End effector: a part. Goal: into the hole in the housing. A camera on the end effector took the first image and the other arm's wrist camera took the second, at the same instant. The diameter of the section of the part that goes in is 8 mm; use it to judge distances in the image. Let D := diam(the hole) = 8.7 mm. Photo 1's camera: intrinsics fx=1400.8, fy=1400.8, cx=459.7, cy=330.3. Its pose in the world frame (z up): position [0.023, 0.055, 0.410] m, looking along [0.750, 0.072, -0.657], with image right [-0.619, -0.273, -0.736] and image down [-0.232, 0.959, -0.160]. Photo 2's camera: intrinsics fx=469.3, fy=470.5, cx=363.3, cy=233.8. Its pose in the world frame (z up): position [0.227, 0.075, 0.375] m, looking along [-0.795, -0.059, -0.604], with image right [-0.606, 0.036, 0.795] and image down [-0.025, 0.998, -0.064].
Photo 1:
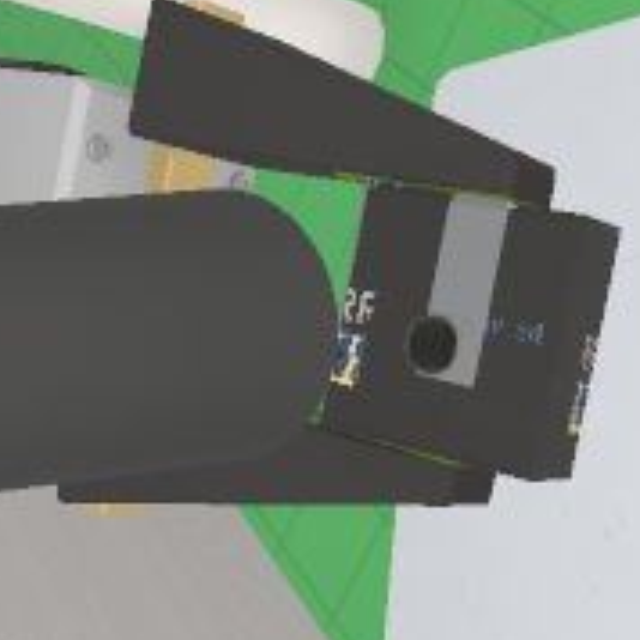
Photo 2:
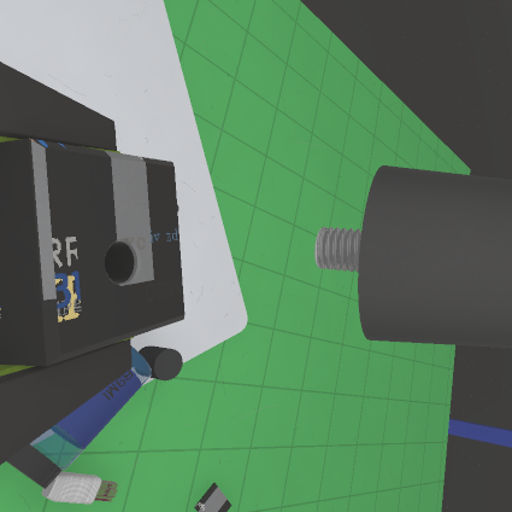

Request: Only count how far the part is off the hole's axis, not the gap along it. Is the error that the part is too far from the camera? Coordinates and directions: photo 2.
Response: Yes
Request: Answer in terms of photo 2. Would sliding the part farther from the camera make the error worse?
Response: Yes
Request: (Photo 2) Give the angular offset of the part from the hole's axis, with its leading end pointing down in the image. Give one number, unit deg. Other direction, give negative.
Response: -7
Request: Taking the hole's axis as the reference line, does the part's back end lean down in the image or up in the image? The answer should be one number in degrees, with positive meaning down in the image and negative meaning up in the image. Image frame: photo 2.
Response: 7
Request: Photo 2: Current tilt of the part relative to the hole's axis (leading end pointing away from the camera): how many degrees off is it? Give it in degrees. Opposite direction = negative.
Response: -3
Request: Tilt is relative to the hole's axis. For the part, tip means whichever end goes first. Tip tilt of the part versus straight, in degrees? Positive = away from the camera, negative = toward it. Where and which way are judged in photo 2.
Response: -3°
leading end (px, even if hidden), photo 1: (276, 319)
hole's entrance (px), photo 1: (429, 344)
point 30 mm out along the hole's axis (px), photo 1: (317, 331)
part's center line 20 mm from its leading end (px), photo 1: (170, 330)
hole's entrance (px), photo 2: (123, 262)
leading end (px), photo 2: (321, 247)
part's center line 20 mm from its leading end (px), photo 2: (430, 256)
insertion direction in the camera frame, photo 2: [-0.96, 0.05, 0.27]
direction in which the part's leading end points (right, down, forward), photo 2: [-0.97, -0.07, 0.23]
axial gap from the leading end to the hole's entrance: 42.3 mm
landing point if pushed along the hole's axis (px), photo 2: (130, 256)
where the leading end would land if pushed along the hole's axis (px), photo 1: (442, 339)
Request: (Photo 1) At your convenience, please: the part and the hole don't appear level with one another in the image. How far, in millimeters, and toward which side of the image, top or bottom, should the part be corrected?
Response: Toward the bottom, 0.9 mm
